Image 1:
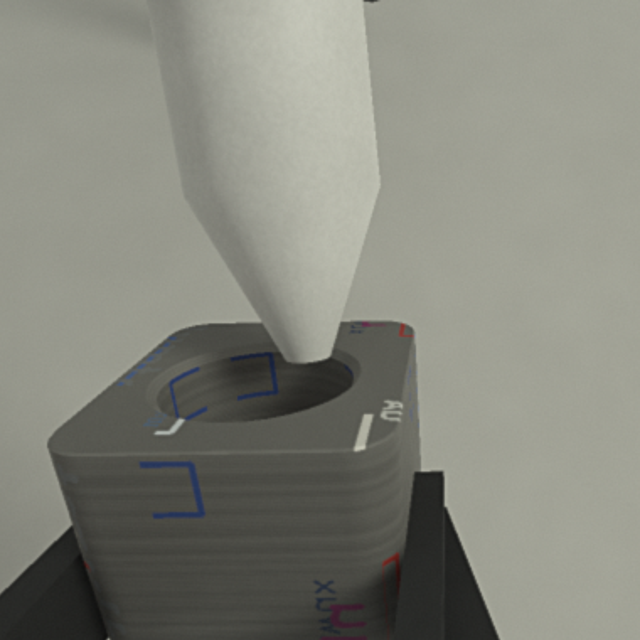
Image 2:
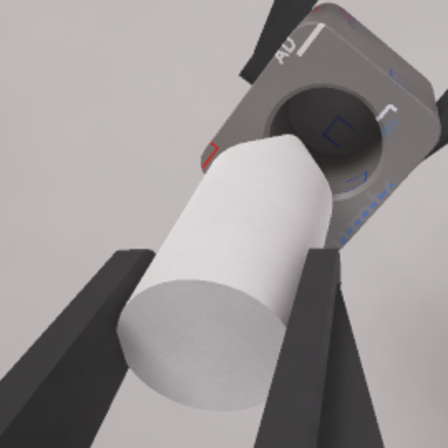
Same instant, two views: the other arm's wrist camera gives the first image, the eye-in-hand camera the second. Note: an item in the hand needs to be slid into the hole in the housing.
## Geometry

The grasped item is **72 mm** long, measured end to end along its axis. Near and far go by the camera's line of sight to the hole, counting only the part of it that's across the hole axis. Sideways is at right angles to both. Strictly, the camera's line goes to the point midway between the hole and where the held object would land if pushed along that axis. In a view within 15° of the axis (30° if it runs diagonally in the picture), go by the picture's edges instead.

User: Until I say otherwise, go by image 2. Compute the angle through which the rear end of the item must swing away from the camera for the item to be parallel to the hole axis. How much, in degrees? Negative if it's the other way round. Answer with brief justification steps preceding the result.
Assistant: If it were straight, the item would be seen about 22° from end-on
It's seen about 29° from end-on
Its rear end leans 29 - 22 = 7° away from the camera, so its tip points towards the camera
Final answer: -7

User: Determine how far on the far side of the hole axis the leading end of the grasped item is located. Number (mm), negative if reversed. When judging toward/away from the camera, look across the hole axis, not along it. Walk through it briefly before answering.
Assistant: Image 2: tip at (289, 147), hole at (325, 144)
Image 1: tip at (308, 357), hole at (257, 376)
Let g be the gap along the axis, d the offset away from image 2's camera, and s the offset to the right in image 2
s ≈ -8.1 mm
In image 2 it looks 3.4 mm out along the axis: 0.35 g + 0.94 d + 0.07 s = 3.4
In image 1 it looks 2.0 mm out along the axis: 0.93 g + 0.36 d + 0.01 s = 2.0
Solving: g = 0.7 mm, d = 4.0 mm
Final answer: 4.0

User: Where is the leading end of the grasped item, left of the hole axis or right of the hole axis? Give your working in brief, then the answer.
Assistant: Tip at (289, 147), hole at (325, 144)
Gap along the axis ≈ 0.8 mm
Pushed straight in, it lands at (290, 146)
Its miss has a component of 32.4 px left
Scale that way ≈ 3.98 px/mm
Offset = 32.4 / 3.98 = 8.1 mm
Final answer: Left
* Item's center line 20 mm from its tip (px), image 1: (290, 229)
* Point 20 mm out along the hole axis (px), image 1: (236, 244)
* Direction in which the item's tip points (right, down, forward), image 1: [0.06, 0.95, 0.32]
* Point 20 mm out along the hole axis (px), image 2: (316, 174)
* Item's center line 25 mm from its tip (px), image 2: (268, 198)
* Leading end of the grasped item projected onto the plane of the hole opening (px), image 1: (308, 361)

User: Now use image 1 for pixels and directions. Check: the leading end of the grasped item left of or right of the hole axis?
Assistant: Right

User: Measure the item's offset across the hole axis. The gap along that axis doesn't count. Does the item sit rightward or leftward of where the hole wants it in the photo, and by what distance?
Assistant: Rightward, 8.1 mm
